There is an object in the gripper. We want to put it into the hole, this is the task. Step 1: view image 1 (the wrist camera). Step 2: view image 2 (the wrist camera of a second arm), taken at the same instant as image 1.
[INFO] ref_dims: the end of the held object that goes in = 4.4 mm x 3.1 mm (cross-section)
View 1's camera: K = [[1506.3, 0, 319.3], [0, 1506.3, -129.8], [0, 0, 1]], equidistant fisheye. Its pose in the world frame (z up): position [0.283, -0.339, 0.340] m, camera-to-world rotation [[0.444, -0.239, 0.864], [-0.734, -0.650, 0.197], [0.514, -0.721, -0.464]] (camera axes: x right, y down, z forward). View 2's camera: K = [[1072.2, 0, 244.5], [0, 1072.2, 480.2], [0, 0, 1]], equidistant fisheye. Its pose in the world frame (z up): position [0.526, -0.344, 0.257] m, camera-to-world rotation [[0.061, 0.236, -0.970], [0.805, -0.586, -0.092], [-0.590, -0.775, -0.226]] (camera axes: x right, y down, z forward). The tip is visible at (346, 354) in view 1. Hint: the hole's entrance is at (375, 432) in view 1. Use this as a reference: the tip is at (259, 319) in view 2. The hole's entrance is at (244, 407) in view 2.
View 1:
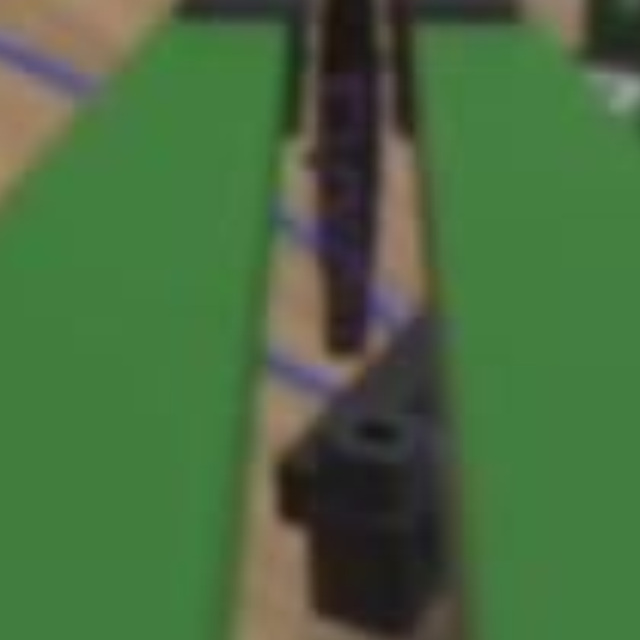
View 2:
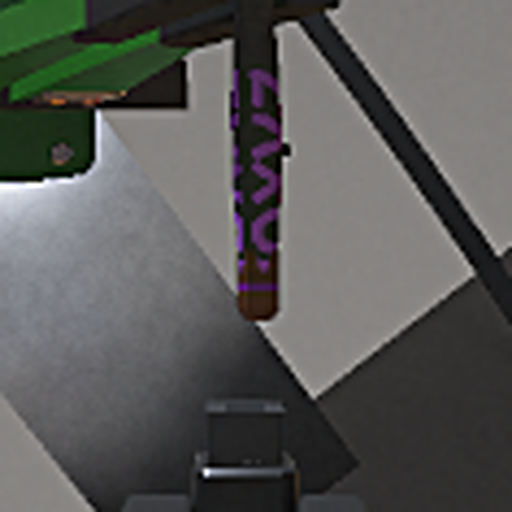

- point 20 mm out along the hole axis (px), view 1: (374, 262)
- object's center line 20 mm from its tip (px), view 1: (347, 170)
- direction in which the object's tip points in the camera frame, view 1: [0.00, 0.97, 0.25]
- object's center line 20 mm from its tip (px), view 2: (256, 156)
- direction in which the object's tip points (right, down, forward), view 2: [0.01, 0.97, 0.25]
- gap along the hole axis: 10.5 mm
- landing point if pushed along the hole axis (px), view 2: (258, 403)
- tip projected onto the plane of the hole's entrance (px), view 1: (347, 440)
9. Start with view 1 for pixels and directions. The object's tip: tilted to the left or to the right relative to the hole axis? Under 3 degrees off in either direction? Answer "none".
none
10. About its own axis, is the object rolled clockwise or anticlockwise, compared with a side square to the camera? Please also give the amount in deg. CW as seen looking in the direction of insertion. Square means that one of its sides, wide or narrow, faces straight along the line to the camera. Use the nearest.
Hard to tell from this view: probably between 34 degrees clockwise and 22 degrees anticlockwise. A closer look or another angle would help.
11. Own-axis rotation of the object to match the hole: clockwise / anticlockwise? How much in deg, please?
Hard to tell from this view: probably between 56 degrees clockwise and 0 degrees. I'd look again from closer, or from another side.
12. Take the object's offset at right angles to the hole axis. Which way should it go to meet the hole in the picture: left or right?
Right
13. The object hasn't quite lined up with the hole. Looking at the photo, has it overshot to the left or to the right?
It has overshot to the left.
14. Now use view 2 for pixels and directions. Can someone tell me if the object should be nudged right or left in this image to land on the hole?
It should be nudged left.
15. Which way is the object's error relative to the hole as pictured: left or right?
Right
